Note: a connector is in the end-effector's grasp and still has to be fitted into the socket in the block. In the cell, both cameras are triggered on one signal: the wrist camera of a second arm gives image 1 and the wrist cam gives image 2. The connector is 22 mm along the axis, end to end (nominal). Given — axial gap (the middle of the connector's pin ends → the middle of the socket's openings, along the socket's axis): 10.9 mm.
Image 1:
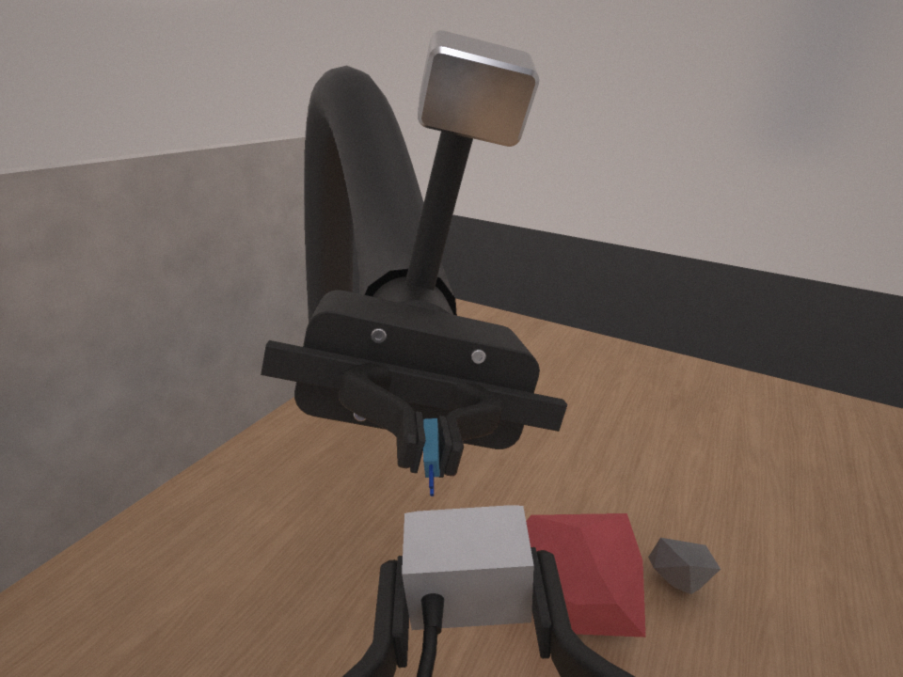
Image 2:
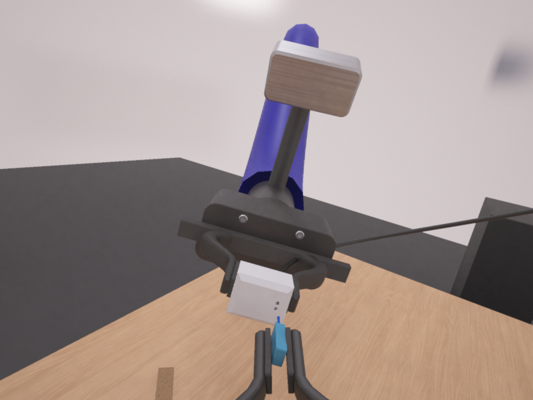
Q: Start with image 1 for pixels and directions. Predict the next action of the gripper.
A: It's lined up and straight, so guide it straight in.
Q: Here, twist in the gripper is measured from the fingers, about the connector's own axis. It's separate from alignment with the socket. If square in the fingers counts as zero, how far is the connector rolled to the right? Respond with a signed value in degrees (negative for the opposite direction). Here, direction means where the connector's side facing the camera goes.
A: -18.6
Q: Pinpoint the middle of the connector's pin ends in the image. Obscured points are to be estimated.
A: [431, 491]
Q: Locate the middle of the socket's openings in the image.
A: [432, 530]
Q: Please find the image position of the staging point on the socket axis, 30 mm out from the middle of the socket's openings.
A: [431, 434]
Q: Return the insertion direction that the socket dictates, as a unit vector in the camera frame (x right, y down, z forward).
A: [0.03, 0.55, -0.84]
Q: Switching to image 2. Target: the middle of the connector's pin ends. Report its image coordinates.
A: [277, 320]
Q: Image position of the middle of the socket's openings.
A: [276, 306]
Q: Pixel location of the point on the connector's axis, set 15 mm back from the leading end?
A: [278, 343]
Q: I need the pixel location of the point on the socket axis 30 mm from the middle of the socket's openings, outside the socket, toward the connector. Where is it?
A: [278, 351]
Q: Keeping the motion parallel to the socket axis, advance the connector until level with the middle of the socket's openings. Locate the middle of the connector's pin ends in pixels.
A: [276, 306]
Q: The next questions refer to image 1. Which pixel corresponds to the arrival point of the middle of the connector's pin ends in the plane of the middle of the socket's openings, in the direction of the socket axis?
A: [431, 530]
